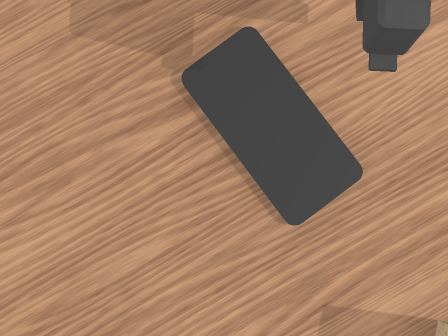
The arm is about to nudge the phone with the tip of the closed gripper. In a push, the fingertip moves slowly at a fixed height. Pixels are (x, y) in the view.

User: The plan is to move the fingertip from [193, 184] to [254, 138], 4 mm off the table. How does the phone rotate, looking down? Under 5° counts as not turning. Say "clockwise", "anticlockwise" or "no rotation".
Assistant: no rotation
